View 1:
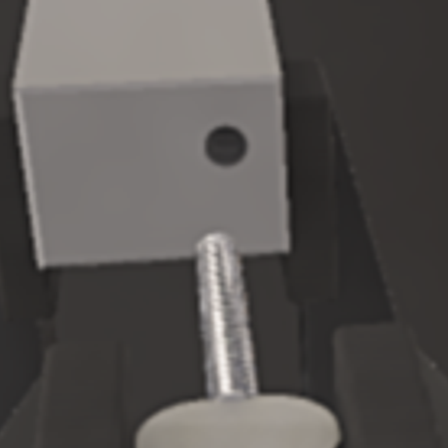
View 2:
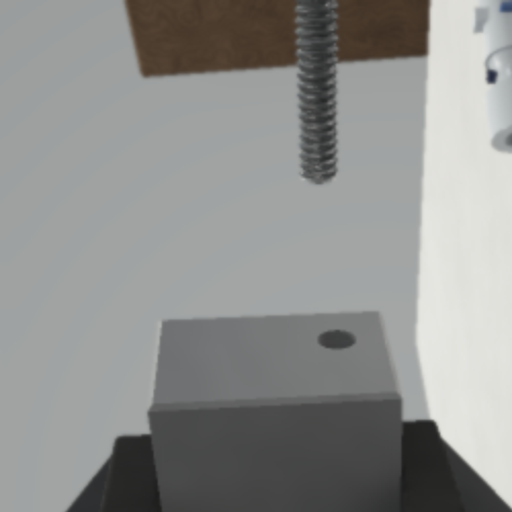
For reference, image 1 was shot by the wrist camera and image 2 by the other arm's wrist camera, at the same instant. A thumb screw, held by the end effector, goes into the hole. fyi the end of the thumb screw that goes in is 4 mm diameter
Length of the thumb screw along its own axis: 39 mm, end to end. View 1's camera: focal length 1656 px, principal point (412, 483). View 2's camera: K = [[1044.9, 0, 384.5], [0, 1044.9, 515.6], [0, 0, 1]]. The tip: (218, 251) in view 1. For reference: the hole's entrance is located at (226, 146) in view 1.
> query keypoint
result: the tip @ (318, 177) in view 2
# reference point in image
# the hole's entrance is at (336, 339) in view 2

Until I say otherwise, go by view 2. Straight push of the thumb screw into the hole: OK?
No. Move the thumb screw 1.5 mm right and 2.4 mm farther from the camera. Then guide it straight in.
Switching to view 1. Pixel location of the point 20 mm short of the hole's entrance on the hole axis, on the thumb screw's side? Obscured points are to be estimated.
(234, 229)
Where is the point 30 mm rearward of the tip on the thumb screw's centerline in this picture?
(236, 423)
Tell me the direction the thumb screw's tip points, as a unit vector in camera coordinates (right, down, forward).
[-0.14, -0.57, 0.81]
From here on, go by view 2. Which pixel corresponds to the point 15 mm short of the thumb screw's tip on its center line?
(316, 17)
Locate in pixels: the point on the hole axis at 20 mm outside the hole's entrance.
(333, 165)
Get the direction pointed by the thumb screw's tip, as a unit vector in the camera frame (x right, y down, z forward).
[-0.02, 0.78, 0.62]
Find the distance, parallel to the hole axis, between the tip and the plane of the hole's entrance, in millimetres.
19.7 mm
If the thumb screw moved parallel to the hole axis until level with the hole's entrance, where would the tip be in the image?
(323, 349)
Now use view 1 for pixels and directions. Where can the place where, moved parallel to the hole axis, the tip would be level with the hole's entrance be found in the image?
(211, 168)
